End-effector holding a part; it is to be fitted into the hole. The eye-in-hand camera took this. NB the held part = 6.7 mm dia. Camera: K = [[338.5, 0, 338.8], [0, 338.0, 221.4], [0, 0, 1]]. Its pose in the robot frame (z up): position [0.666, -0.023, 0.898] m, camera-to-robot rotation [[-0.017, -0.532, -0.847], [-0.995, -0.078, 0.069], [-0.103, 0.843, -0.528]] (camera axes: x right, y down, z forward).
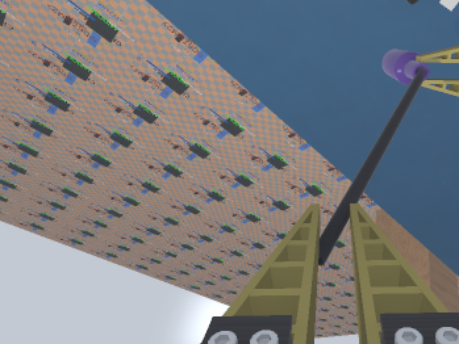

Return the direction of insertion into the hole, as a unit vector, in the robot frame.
[-0.50, 0.12, -0.86]
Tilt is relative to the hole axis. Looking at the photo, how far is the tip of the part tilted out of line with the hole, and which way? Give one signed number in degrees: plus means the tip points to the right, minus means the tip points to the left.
24°
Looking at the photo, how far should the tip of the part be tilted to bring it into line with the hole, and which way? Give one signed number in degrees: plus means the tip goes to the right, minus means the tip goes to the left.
-24°
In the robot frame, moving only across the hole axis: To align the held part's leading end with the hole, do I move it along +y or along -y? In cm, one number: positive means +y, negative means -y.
-0.32
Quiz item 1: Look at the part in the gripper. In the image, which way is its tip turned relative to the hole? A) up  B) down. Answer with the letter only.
A
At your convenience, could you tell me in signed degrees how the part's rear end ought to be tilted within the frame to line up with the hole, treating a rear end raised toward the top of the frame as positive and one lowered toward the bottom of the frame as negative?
+18°
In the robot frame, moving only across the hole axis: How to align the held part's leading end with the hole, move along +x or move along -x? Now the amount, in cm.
+x, 0.26 cm
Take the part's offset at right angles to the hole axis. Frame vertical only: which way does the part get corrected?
Toward the top
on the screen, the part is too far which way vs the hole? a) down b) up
a
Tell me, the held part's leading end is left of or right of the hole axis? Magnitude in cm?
left, 0.33 cm
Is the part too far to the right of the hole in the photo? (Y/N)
N
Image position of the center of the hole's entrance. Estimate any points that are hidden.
[421, 72]
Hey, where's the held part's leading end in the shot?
[418, 78]
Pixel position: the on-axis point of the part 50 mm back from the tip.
[397, 116]
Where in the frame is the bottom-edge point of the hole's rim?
[420, 79]
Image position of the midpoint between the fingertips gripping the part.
[334, 213]
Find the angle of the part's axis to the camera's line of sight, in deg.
26°
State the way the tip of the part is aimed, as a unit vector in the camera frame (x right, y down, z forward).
[0.38, -0.69, 0.62]
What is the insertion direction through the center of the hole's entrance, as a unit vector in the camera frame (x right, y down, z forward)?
[-0.02, -0.47, 0.88]
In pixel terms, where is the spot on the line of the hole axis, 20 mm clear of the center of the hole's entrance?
[428, 75]
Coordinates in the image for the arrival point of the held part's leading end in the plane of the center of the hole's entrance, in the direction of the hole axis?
[415, 77]
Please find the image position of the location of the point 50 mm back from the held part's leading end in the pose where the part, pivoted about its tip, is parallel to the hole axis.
[440, 88]
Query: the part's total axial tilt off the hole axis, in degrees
31°
